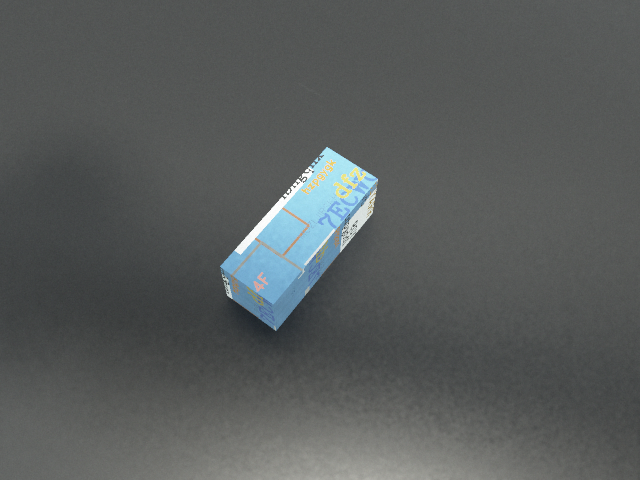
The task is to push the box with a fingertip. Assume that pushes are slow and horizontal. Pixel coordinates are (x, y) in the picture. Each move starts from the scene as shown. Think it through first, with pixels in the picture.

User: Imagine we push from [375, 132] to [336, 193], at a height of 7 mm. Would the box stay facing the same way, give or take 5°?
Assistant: Center of mass: [301, 237]
The line of the push goes through the center of mass.
That leaves almost no lever to turn it.
Answer: Yes.

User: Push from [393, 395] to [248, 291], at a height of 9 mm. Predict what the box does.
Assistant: Center of mass: [301, 237]
Looking along the push, its line passes 28 mm left of the center of mass.
Pushing on the left turns it clockwise.
Answer: It slides, and turns clockwise by about 30° (seen from above).

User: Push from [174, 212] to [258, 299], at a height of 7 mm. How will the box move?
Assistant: Center of mass: [301, 237]
Looking along the push, its line passes 27 mm right of the center of mass.
Pushing on the right turns it counterclockwise.
Answer: It slides, and turns counterclockwise by about 45° (seen from above).

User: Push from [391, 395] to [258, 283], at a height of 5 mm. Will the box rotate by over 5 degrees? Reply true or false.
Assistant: Center of mass: [301, 237]
Looking along the push, its line passes 22 mm left of the center of mass.
Pushing on the left turns it clockwise.
Answer: true

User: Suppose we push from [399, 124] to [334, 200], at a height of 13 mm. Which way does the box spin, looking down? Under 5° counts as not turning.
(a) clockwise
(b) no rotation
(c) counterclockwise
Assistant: Center of mass: [301, 237]
The line of the push goes through the center of mass.
That leaves almost no lever to turn it.
Answer: b
